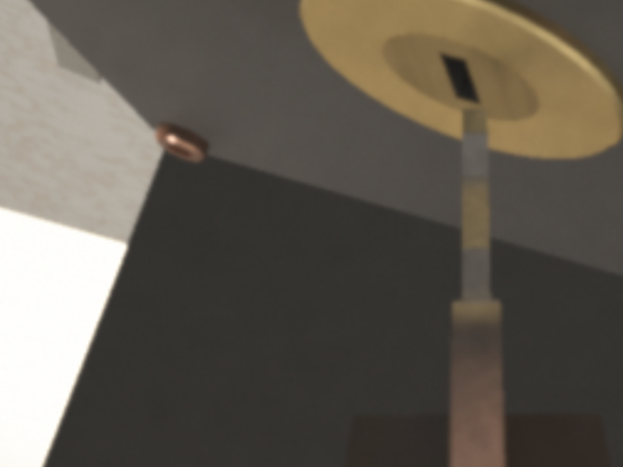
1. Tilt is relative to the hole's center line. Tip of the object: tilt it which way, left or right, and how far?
13.8° to the right
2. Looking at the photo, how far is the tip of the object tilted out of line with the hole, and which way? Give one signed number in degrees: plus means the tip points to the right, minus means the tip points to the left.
-13.8°
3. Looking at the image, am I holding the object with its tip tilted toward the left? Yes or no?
Yes
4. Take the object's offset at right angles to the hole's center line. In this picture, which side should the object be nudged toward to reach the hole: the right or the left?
It should be nudged toward the left.
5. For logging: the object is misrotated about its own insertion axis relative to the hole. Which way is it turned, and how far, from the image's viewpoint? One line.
clockwise 5.0 degrees
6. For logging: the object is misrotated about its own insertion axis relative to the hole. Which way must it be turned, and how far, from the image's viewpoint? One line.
counterclockwise 5.0 degrees
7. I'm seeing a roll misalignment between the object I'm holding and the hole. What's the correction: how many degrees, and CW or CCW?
5.0° CCW
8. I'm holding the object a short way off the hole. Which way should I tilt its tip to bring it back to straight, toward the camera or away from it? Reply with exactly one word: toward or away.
toward
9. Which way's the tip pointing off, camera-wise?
Away from the camera.
